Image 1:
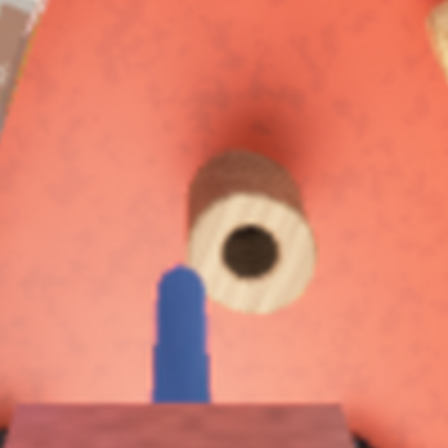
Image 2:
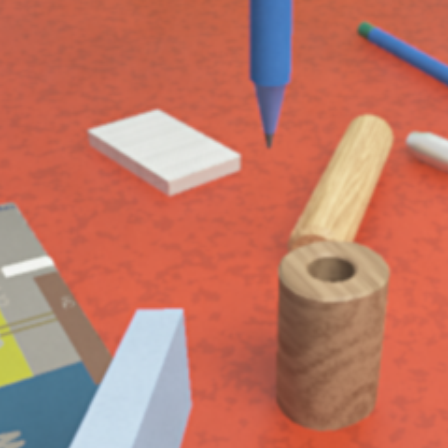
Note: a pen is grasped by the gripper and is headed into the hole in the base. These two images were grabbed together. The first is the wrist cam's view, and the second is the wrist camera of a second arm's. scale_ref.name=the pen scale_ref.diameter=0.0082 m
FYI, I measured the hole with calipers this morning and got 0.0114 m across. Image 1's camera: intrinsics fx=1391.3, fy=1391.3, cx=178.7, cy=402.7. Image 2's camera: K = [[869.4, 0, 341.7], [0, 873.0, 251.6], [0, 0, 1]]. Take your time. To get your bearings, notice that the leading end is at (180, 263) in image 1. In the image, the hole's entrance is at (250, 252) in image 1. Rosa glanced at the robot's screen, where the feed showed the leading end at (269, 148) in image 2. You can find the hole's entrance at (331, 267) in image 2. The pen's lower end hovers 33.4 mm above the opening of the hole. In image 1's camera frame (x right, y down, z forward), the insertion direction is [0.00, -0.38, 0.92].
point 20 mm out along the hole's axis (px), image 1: (255, 282)
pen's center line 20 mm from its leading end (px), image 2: (270, 55)
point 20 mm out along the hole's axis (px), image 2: (335, 192)
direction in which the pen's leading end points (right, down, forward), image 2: [-0.05, 0.84, 0.54]
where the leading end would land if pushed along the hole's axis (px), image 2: (267, 280)
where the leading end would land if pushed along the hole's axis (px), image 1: (180, 214)
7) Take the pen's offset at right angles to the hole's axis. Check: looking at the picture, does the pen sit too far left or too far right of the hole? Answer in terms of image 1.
Too far left
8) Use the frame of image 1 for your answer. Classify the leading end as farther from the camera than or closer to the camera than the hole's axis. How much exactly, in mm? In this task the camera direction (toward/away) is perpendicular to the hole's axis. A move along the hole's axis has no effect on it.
9.2 mm closer
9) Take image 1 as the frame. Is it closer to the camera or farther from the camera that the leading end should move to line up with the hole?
farther
